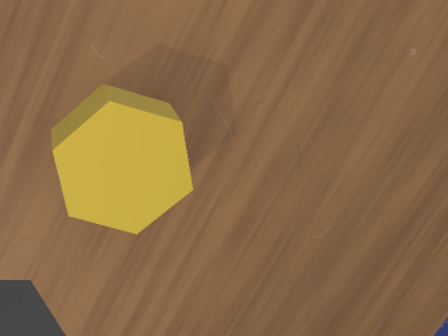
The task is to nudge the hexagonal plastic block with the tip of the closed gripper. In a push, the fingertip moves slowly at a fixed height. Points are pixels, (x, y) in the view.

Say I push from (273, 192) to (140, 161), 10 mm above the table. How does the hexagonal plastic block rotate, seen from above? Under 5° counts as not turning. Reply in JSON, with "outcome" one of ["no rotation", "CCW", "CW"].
{"outcome": "no rotation"}
